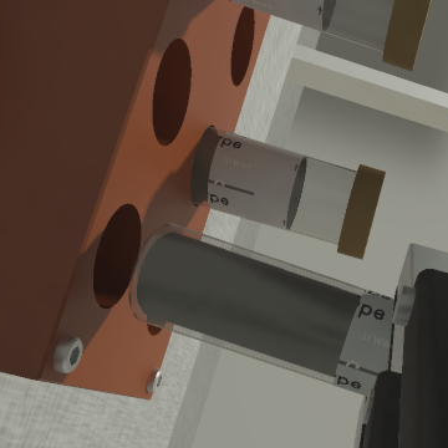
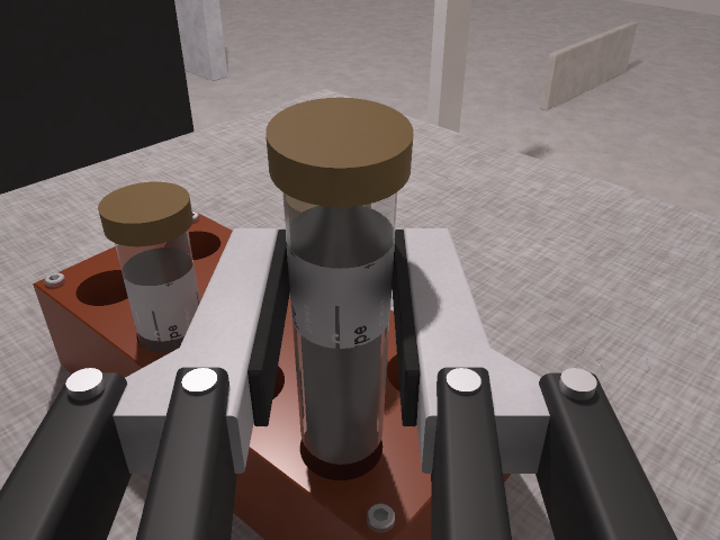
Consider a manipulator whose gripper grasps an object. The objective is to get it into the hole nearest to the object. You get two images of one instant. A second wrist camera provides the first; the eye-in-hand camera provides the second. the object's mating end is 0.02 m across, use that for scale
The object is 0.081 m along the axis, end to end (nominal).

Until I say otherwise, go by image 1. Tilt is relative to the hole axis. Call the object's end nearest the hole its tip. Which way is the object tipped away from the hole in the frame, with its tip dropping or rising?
rising
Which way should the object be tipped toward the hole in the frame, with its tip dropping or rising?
dropping
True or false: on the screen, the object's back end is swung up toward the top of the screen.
False
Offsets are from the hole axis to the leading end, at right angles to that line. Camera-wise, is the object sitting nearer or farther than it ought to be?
nearer
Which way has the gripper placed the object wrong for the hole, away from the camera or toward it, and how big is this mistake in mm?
Toward the camera, 1.2 mm.
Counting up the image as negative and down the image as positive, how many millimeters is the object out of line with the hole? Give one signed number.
+0.9 mm
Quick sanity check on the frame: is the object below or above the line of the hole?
Below
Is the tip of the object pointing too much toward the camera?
No
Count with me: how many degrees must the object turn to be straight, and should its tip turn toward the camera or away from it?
5 degrees, toward the camera.
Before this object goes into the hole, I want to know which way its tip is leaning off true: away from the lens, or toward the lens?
Away from the lens
